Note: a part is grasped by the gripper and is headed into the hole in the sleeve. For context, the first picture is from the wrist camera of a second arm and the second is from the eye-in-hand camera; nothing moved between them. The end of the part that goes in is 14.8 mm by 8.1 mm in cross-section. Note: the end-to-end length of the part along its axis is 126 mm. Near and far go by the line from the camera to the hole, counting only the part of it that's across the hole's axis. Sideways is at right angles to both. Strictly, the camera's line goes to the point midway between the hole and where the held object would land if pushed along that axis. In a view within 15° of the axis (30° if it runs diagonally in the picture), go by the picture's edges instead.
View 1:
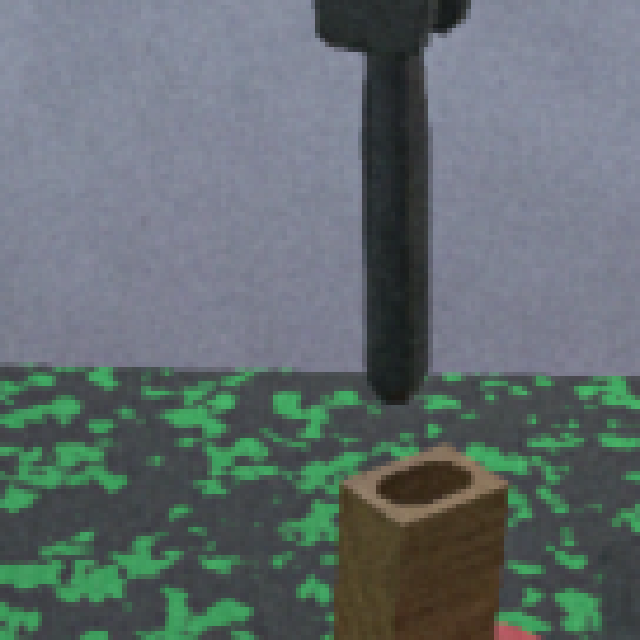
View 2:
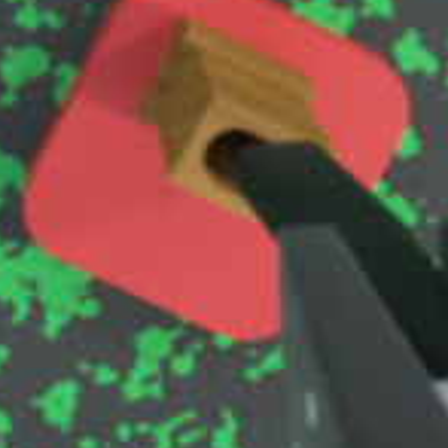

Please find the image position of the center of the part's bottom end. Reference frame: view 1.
(399, 395)

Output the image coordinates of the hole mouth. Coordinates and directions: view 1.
(424, 482)

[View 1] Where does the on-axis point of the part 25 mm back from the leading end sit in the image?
(397, 246)

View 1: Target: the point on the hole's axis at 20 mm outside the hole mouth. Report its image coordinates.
(432, 373)

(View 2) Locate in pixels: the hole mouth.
(254, 169)

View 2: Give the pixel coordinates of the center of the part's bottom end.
(274, 162)

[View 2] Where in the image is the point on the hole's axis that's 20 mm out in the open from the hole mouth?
(271, 214)

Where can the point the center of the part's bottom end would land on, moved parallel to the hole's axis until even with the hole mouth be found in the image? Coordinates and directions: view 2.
(262, 134)

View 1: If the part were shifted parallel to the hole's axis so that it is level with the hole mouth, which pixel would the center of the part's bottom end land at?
(394, 470)

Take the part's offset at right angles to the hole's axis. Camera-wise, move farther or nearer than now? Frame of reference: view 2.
Farther

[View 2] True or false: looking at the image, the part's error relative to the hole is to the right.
True

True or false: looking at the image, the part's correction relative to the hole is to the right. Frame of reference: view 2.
False

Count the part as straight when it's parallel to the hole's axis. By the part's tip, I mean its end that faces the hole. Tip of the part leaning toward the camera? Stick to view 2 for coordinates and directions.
No

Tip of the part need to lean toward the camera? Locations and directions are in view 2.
Yes

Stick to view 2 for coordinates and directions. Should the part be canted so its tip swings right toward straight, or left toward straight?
Right

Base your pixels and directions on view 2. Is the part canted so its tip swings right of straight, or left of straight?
Left

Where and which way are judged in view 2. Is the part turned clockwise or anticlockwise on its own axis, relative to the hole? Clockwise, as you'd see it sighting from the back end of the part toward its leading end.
Anticlockwise

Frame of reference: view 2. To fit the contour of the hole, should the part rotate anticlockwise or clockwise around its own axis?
Clockwise
